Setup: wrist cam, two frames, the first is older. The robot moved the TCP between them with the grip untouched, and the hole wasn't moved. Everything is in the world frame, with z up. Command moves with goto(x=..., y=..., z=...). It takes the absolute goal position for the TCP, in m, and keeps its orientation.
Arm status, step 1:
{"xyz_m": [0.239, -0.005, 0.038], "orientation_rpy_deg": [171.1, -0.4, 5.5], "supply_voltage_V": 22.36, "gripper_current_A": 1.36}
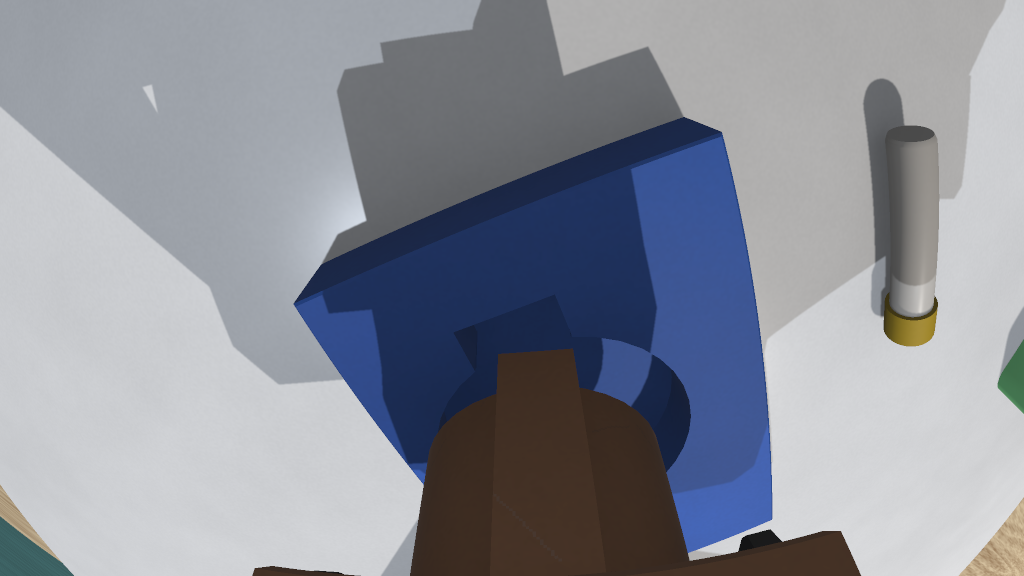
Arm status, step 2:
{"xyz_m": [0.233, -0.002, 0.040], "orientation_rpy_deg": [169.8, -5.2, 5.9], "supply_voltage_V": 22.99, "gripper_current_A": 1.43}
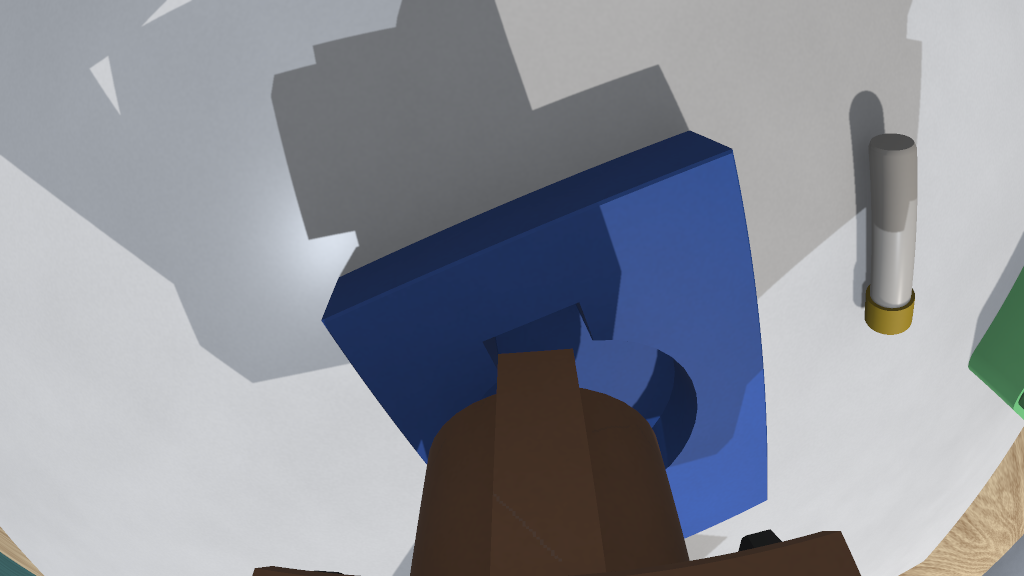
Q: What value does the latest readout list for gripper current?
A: 1.43 A
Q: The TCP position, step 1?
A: [0.239, -0.005, 0.038]
